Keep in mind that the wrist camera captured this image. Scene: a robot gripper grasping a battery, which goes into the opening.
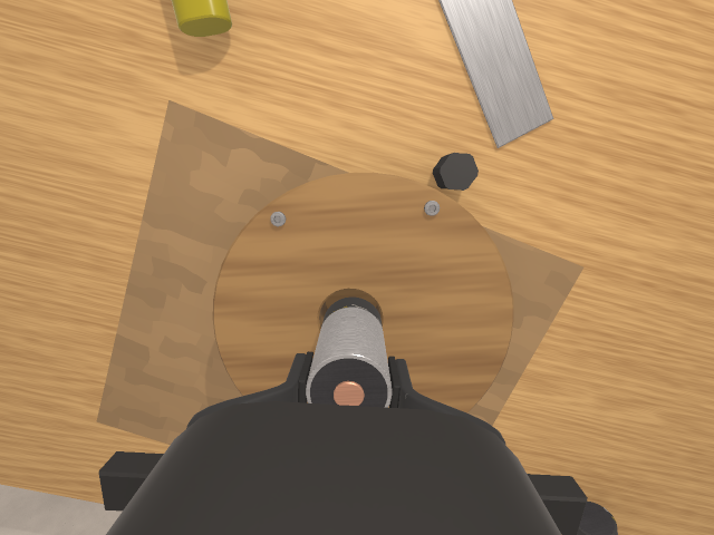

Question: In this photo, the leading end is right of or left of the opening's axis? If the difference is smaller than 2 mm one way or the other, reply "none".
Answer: none
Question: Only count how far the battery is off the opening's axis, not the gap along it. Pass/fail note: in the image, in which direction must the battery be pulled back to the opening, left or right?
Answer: Left
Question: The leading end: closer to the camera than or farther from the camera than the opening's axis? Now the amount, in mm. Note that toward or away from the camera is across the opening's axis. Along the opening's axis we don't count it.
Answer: 0.1 mm farther
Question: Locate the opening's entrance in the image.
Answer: (350, 319)
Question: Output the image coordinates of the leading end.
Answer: (352, 324)
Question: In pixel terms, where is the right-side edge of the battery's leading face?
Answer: (381, 325)
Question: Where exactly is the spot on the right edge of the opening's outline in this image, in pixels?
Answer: (381, 321)
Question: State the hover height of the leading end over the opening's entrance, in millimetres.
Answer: 4.5
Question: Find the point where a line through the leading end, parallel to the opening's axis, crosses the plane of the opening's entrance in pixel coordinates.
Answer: (352, 320)
